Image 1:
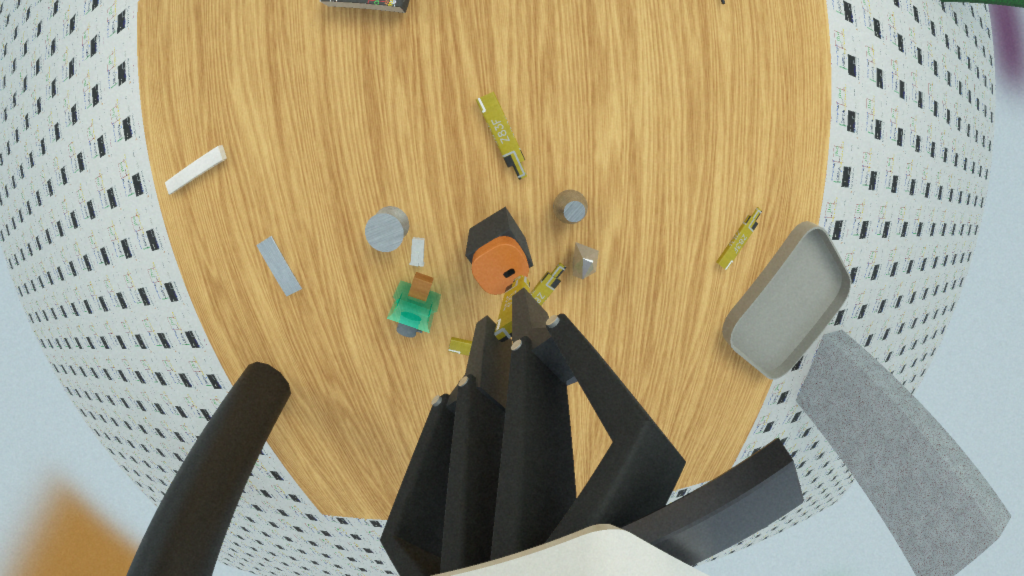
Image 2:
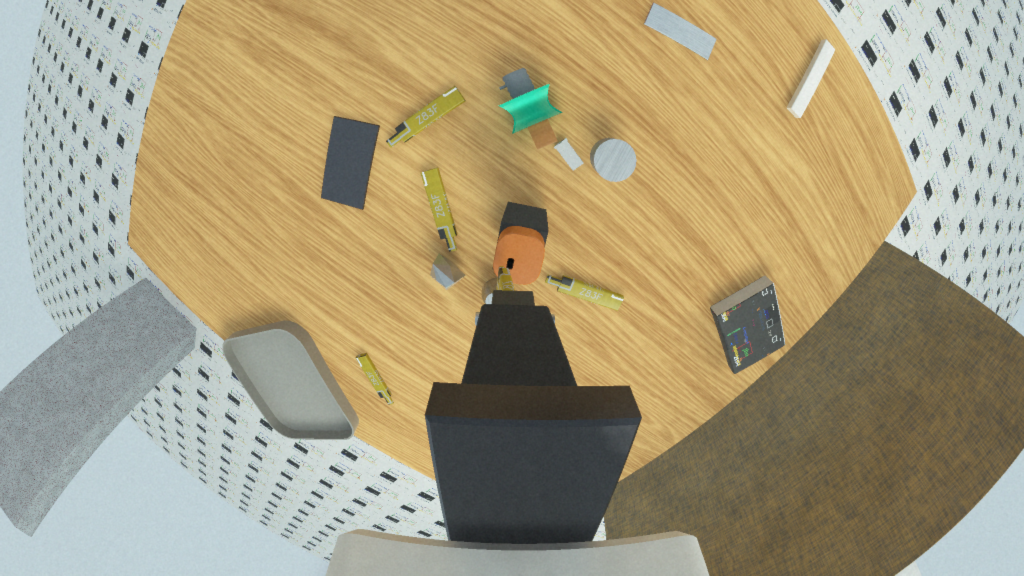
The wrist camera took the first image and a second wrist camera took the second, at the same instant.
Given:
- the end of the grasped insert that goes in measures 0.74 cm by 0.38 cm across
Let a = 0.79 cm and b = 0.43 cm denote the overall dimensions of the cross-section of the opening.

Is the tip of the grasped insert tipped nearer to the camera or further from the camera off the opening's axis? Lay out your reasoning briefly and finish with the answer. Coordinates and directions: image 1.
If it were straight, the grasped insert would be seen about 26° from end-on
It's seen about 19° from end-on
Its tail end leans 26 - 19 = 7° nearer to the camera, so its tip points further from the camera
Answer: further
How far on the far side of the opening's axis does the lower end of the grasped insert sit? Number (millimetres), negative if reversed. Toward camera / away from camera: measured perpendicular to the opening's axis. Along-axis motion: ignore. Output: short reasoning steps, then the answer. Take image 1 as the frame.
Image 1: tip at (518, 279), opening at (509, 273)
Image 2: tip at (501, 271), opening at (510, 263)
Let g be the gap along the axis, d the offset away from image 1's camera, and s the offset to the right in image 1
s ≈ 5.4 mm
In image 1 it looks 4.6 mm out along the axis: 0.41 g + 0.91 d - 0.03 s = 4.6
In image 2 it looks 5.7 mm out along the axis: 0.38 g - 0.38 d + 0.84 s = 5.7
Solving: g = 5.7 mm, d = 2.7 mm
Answer: 2.7
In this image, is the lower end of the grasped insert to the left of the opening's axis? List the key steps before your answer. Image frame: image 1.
Tip at (518, 279), opening at (509, 273)
Gap along the axis ≈ 5.6 mm
Pushed straight in, it lands at (518, 275)
Its miss has a component of 8.5 px to the right
Scale that way ≈ 1.56 px/mm
Offset = 8.5 / 1.56 = 5.4 mm
Answer: no
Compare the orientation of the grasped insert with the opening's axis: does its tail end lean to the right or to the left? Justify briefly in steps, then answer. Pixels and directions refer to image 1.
Tip at (518, 279)
50 mm back along its center line: (513, 310)
If it were straight, that would be at (526, 321)
The difference has a component of 11.1 px to the left
At about 1.98 px/mm, that's 11.1 / 1.98 = 5.6 mm
Its tail end leans asin(5.6 / 50) = 6° that way, so its tip points to the right
Answer: left
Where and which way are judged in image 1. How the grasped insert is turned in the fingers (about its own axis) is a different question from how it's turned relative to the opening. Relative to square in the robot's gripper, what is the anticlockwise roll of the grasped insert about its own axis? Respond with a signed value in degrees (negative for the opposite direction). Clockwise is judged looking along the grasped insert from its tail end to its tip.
-4
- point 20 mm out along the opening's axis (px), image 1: (511, 287)
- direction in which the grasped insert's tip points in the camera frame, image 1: [0.07, -0.34, 0.94]
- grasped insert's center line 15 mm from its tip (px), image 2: (503, 281)
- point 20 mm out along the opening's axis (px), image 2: (507, 276)
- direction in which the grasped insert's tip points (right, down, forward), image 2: [-0.11, -0.42, 0.90]
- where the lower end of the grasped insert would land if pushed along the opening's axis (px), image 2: (501, 267)
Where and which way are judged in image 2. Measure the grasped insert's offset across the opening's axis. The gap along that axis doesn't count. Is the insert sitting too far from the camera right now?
Yes
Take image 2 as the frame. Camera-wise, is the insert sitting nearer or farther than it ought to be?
farther
